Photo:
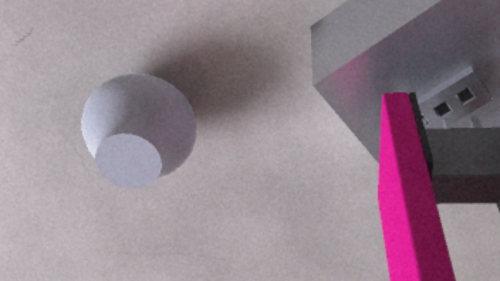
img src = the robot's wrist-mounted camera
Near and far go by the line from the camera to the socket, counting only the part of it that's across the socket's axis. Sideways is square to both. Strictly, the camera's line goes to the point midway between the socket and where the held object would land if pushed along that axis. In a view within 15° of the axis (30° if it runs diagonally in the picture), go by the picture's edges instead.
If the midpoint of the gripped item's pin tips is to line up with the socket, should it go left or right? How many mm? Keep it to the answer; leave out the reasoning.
Left, 0.2 mm
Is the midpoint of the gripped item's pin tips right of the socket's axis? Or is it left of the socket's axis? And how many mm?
Right, 0.2 mm
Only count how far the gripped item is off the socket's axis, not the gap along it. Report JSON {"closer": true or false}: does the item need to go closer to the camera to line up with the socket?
{"closer": true}
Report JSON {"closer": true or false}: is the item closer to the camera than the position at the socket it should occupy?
{"closer": false}
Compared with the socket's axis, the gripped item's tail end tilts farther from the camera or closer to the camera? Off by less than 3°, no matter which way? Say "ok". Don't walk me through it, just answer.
ok
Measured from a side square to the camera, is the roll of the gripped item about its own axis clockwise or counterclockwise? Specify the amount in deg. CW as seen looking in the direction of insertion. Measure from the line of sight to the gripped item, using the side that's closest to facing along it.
Clockwise, 19.1°
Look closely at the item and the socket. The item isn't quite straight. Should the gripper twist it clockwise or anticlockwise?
anticlockwise
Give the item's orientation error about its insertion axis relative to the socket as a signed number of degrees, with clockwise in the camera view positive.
35.5°
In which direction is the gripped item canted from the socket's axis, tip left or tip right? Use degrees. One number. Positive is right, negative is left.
+0.4
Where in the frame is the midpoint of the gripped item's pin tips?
[447, 121]
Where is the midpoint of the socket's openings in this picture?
[442, 110]
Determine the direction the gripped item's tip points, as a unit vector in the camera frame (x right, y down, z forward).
[0.05, -0.56, 0.83]
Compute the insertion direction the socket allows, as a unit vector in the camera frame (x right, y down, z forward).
[0.03, -0.58, 0.82]
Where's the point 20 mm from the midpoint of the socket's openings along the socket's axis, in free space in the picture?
[461, 167]
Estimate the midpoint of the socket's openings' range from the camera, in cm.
15.1 cm
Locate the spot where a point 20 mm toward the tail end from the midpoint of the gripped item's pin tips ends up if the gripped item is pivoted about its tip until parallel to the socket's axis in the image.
[466, 180]
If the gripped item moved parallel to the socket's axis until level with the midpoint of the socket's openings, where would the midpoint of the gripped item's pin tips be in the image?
[445, 114]
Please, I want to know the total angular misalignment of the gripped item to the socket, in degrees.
1.4°
